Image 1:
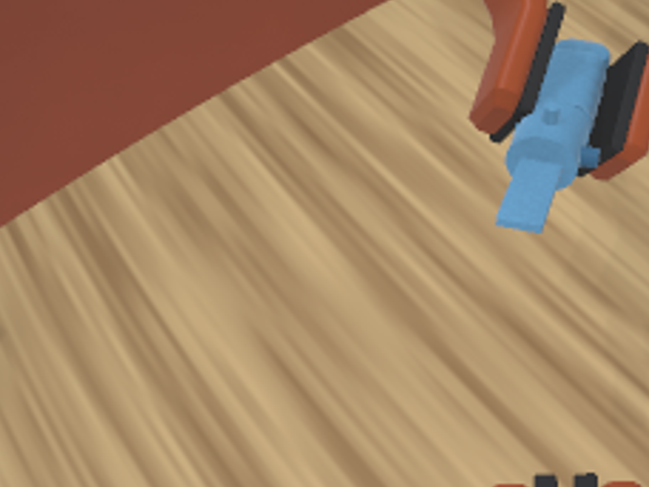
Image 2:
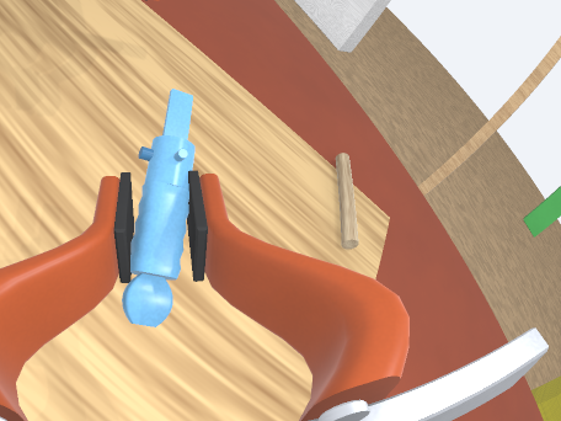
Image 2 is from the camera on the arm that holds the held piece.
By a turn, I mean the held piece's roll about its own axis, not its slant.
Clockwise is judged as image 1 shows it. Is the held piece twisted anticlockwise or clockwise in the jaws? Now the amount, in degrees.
anticlockwise, 22 deg
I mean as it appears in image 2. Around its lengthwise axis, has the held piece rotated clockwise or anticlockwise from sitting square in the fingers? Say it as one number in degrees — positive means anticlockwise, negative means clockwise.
-22
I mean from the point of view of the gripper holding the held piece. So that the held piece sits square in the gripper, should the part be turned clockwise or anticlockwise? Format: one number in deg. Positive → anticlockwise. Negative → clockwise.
22
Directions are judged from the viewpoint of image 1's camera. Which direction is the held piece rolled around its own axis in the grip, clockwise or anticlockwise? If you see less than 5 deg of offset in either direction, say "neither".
anticlockwise
